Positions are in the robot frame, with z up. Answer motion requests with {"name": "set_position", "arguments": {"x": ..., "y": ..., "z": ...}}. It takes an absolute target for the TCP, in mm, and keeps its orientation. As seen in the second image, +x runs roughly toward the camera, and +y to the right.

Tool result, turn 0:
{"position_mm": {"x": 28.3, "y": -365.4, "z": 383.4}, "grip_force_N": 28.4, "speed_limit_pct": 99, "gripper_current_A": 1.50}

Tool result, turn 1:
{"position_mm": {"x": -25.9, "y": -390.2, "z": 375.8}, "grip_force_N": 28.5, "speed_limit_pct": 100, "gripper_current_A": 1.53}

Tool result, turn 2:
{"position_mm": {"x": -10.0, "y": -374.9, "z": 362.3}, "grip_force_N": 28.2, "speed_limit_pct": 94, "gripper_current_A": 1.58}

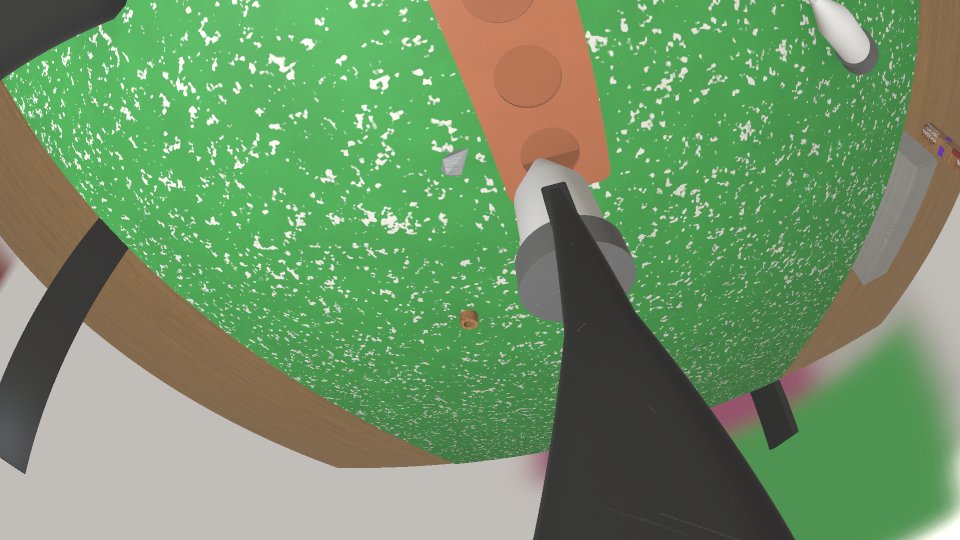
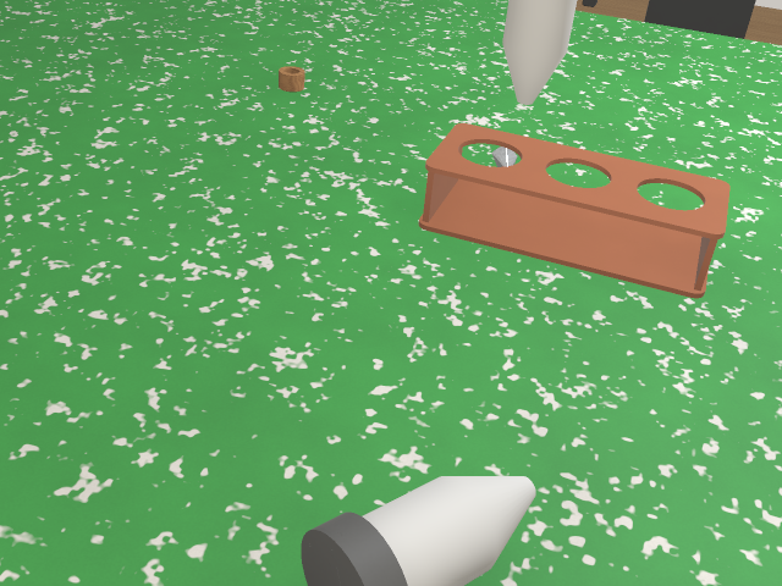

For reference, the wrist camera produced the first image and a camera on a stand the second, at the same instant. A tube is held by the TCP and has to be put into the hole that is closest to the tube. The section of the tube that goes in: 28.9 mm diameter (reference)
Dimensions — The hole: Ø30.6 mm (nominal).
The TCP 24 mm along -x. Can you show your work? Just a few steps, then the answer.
Now at {"x": -10.0, "y": -374.9, "z": 362.3}
Move by {"x": -24.0, "y": 0.0, "z": 0.0}
x: -10.0 - 24.0 = -34.0
y: -374.9 + 0.0 = -374.9
z: 362.3 + 0.0 = 362.3
Answer: {"name": "set_position", "arguments": {"x": -34.0, "y": -374.9, "z": 362.3}}
